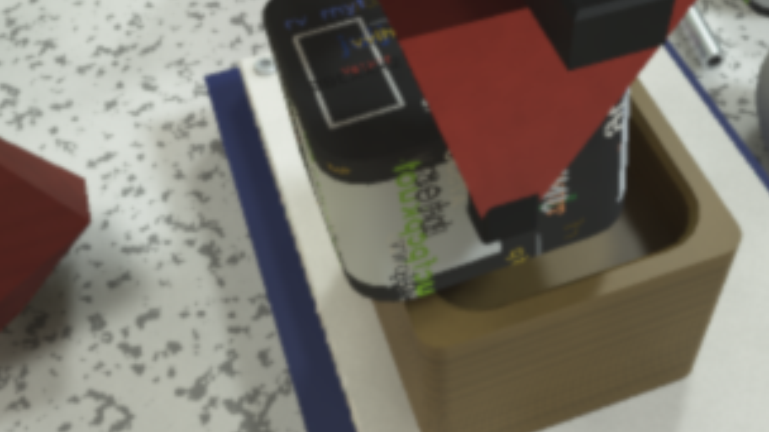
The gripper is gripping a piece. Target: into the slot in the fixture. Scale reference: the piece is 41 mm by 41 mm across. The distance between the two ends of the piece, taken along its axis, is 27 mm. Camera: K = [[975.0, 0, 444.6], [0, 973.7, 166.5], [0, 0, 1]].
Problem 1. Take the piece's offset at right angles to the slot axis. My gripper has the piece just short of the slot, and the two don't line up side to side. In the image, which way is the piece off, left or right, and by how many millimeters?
Left, 10.8 mm
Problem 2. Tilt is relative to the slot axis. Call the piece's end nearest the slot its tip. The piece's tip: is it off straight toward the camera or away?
Toward, by 6°.
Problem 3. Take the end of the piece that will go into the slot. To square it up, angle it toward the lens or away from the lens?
Away from the lens
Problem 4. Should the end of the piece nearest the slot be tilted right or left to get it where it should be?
left
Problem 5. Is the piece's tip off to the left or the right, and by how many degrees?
The right, 4°
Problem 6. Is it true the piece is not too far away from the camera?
Yes
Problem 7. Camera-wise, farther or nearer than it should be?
Nearer
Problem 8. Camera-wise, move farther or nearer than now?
Farther
